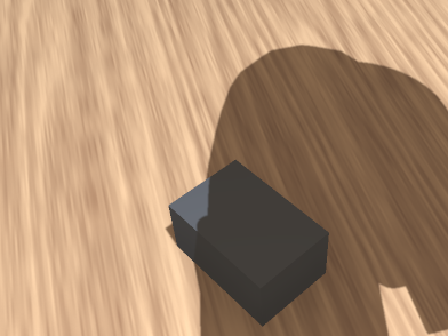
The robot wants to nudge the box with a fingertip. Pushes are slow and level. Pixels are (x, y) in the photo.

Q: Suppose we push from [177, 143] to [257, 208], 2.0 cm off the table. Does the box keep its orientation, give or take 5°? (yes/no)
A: no
